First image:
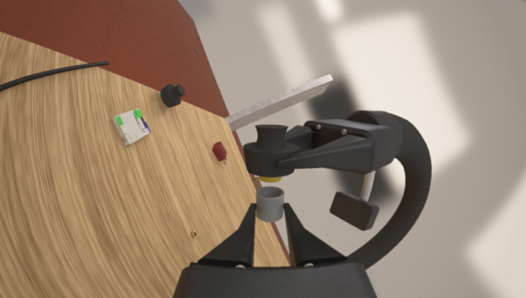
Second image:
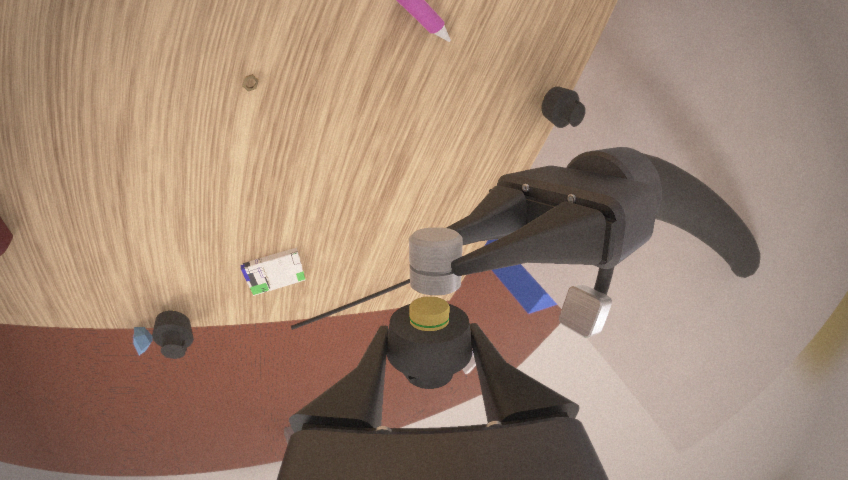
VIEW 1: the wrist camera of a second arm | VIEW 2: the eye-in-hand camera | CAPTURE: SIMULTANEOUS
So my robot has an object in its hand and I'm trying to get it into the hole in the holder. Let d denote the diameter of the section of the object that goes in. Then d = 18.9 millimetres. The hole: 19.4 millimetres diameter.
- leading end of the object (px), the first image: (270,178)
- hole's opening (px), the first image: (270,191)
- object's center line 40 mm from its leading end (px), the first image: (271,129)
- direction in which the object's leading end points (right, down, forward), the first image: [-0.02, 0.97, 0.23]
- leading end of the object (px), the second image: (429,305)
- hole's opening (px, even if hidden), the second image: (435,283)
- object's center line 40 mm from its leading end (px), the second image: (429,369)
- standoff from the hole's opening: 11 mm
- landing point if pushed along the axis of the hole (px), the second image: (429,285)
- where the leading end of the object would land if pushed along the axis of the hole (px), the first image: (270,190)
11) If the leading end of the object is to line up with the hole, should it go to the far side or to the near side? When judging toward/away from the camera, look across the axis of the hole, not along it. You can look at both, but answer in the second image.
far side
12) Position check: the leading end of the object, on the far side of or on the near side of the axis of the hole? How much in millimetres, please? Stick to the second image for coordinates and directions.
near side, 2 mm
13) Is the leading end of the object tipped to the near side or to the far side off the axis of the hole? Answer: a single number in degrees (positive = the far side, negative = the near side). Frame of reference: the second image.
+1
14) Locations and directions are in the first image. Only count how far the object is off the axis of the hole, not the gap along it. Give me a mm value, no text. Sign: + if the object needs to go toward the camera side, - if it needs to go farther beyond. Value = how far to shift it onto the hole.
3
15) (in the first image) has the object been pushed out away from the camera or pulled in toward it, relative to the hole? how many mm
pushed out away from the camera, 3 mm
